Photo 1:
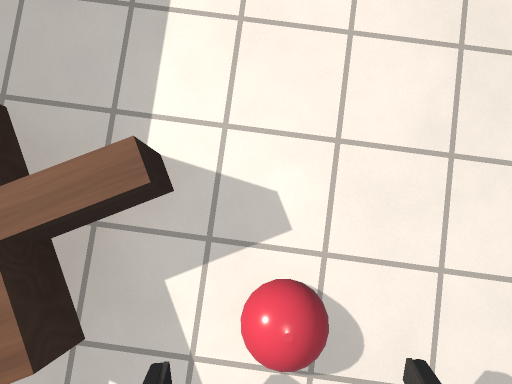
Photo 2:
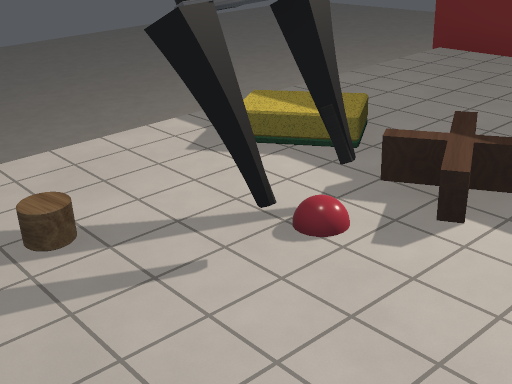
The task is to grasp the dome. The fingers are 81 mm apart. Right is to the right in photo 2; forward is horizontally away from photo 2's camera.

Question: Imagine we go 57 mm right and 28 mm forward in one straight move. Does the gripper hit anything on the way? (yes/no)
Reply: yes
